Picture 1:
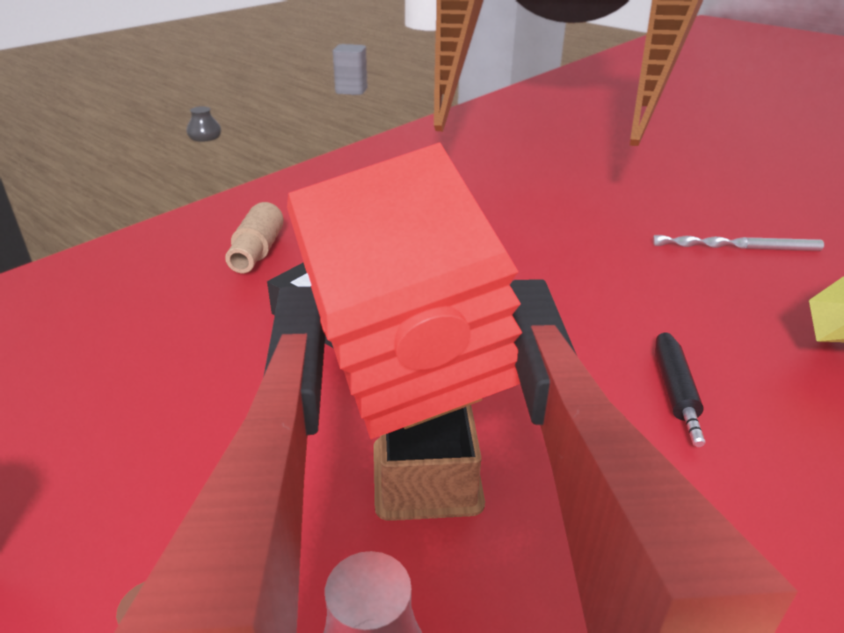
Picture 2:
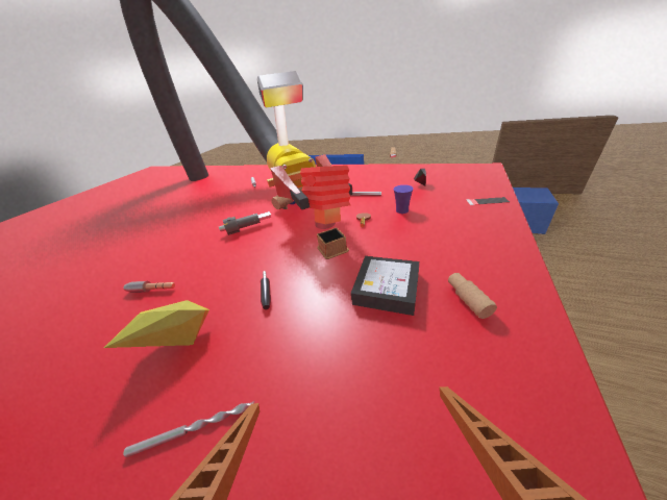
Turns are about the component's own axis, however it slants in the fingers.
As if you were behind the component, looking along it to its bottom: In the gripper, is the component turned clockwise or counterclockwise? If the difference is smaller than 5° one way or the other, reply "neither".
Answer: Counterclockwise
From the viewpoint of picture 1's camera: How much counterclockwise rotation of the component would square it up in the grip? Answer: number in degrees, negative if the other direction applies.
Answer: -15
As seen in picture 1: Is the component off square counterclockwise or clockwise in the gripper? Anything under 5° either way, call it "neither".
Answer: Counterclockwise
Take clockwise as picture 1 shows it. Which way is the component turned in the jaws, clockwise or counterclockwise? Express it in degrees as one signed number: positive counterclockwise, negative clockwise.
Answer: +15
